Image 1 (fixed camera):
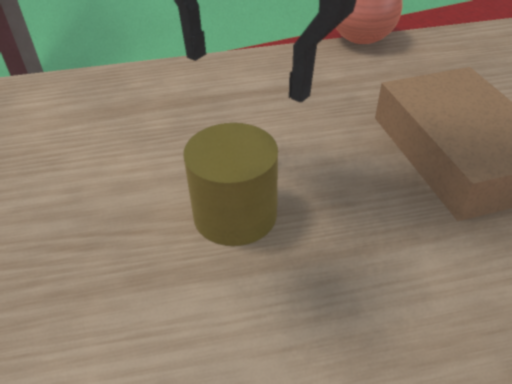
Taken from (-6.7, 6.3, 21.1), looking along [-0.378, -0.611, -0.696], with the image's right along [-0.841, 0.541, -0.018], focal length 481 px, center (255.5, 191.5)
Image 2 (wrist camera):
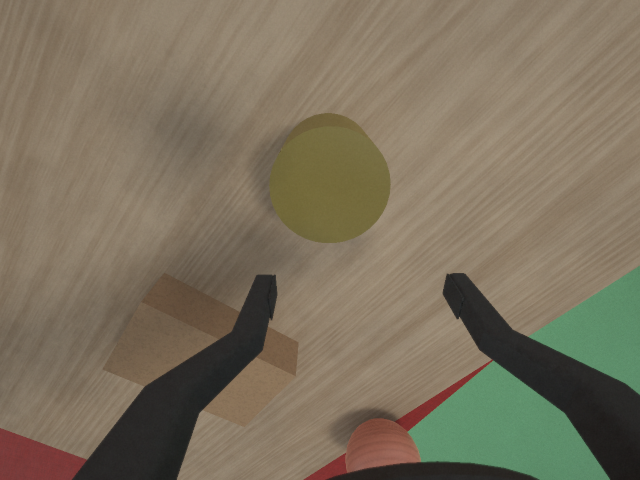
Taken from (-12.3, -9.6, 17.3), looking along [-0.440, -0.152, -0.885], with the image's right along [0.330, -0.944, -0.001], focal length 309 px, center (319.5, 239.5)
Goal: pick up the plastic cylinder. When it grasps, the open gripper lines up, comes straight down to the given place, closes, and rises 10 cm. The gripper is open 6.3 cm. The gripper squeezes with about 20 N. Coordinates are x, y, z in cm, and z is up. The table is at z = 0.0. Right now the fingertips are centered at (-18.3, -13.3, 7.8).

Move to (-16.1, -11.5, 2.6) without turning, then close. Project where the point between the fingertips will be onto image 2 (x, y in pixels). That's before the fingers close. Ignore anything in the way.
(331, 175)

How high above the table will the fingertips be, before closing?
2.6 cm

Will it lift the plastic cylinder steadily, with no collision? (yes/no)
yes
